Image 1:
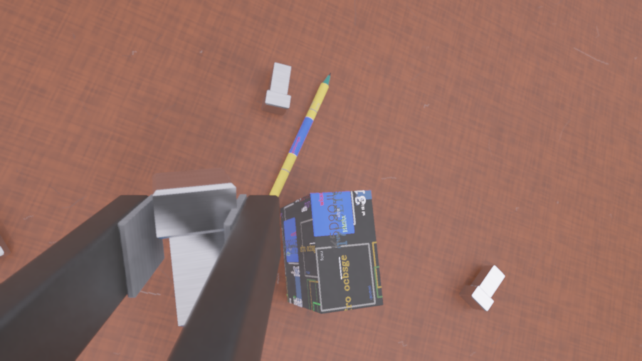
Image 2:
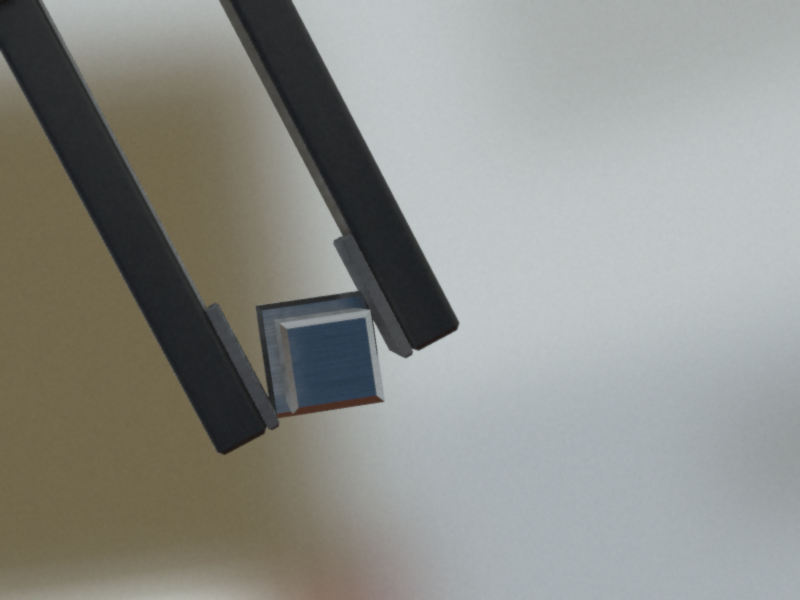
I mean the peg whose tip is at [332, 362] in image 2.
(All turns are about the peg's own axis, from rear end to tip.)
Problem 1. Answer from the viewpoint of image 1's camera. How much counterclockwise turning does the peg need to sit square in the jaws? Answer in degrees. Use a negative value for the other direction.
-20

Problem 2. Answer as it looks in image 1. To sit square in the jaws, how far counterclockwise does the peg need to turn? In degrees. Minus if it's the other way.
-20
